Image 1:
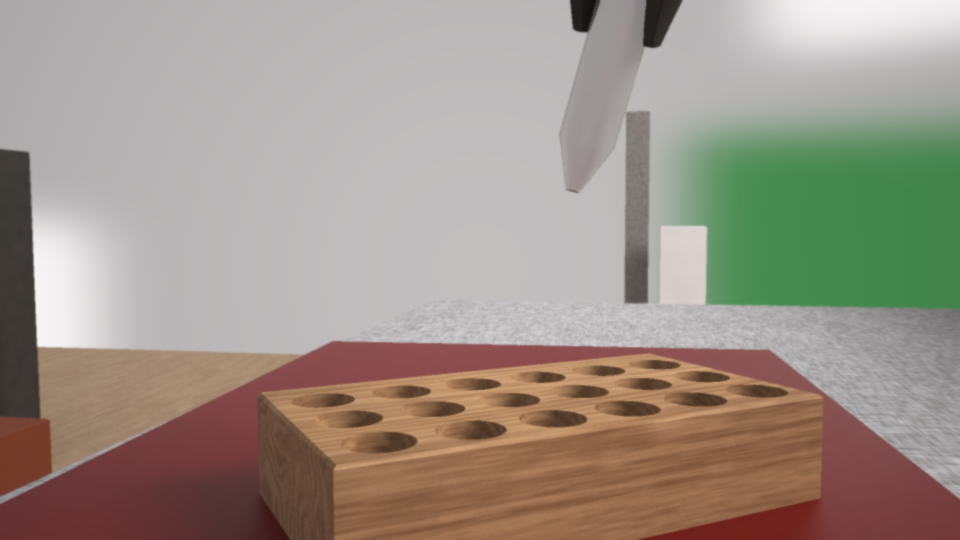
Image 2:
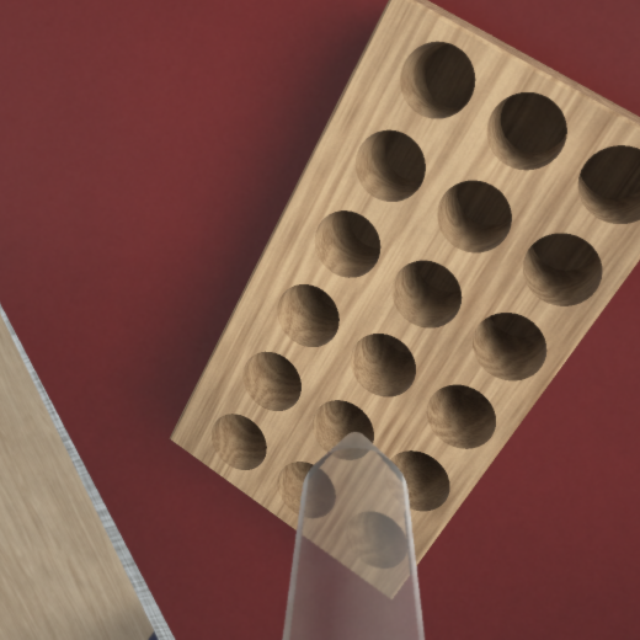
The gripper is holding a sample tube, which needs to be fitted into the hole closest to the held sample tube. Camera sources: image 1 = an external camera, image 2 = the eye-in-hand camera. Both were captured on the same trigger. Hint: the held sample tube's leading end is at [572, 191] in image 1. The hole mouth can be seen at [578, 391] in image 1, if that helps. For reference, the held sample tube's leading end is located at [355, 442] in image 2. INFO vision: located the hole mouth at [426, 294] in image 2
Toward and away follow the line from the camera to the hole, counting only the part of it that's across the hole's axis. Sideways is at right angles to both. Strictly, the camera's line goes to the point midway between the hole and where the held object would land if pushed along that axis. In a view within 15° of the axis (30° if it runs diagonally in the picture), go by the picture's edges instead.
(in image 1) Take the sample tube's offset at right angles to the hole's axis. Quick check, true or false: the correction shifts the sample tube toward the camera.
False

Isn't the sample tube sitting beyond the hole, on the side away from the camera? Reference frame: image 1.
No
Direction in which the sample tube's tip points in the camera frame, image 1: [-0.25, 0.94, 0.24]
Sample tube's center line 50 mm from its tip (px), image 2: [353, 605]
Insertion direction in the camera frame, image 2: [0.31, -0.20, 0.93]
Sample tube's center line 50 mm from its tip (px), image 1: [608, 66]

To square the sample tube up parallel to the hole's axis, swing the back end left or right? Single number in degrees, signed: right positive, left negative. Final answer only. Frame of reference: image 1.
-15.8

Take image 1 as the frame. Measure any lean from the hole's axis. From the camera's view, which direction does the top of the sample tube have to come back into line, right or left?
Left
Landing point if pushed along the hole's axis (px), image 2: [428, 316]
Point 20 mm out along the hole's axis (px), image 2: [413, 315]
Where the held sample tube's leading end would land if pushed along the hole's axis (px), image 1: [571, 395]
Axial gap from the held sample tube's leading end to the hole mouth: 83.2 mm

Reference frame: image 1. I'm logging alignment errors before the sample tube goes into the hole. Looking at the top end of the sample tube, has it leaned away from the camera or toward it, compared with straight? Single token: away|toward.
toward

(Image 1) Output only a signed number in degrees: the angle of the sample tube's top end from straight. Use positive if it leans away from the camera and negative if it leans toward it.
-8.3
